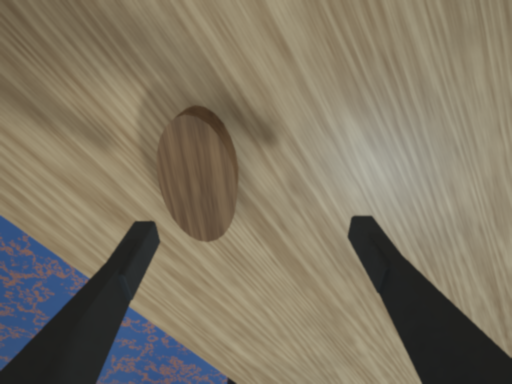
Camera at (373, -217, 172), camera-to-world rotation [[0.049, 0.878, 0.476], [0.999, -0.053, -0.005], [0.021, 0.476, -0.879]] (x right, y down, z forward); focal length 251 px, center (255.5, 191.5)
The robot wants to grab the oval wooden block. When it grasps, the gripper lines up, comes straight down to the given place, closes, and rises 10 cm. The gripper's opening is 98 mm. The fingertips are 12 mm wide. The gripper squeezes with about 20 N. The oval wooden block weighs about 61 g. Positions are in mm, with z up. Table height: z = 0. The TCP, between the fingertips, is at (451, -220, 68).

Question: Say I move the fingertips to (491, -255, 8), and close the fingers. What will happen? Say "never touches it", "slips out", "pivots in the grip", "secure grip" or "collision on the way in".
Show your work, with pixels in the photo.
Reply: Open fingertips: (150, 227) and (273, 224)
Their height above the table: 8 mm
Way in: clear.
The fingers overlap it by 22 mm from their tips.
They meet a corner or a slope.
That's too steep for friction to hold.
Answer: slips out

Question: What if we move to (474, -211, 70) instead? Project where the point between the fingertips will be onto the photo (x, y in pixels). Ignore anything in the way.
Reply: (272, 264)

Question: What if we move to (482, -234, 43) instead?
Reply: (234, 245)

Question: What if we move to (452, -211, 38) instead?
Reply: (268, 200)

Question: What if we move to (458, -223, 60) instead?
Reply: (248, 232)
